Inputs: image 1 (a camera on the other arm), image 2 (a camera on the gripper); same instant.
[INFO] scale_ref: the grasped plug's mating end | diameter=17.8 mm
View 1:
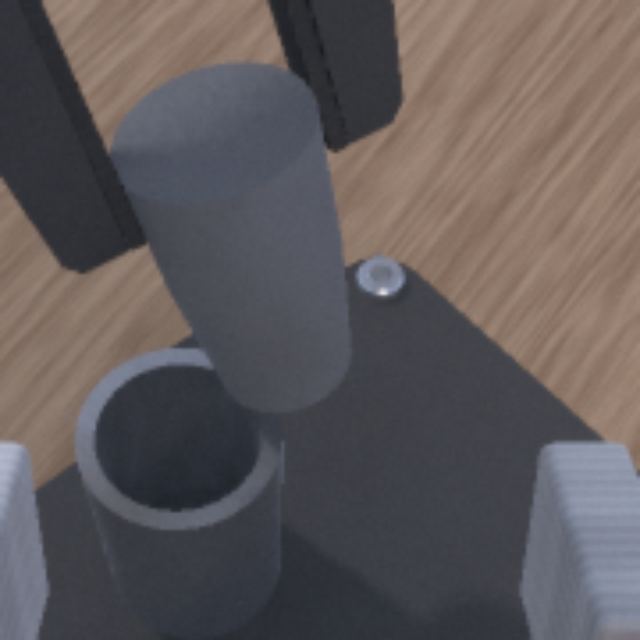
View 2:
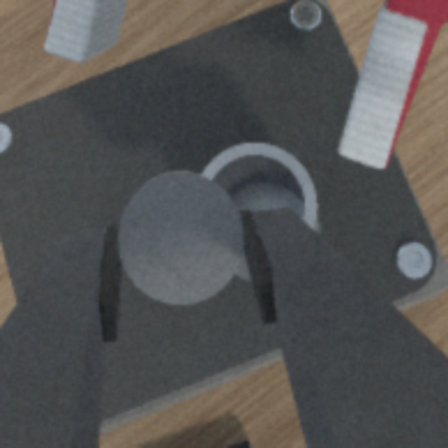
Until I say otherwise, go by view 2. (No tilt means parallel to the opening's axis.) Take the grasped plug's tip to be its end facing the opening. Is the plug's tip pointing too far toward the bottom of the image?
No
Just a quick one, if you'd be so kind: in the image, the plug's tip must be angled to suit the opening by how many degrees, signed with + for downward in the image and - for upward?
+13°
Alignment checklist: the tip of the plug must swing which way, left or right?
right
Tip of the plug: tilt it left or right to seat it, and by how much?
Right by 8°
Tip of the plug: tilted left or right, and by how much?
Left by 8°
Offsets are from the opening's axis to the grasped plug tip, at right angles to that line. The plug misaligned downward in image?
Yes
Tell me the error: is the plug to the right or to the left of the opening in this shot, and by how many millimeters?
To the left, 13 millimeters
